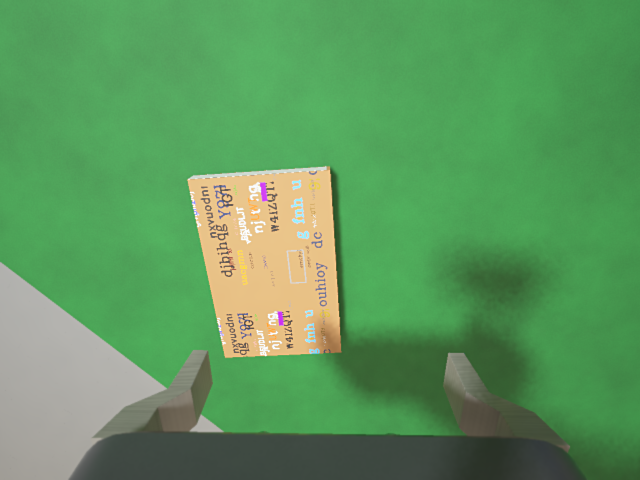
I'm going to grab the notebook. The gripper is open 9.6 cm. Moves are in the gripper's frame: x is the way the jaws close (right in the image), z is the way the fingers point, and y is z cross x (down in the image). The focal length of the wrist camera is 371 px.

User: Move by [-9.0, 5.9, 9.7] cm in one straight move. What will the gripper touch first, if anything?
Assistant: Nothing
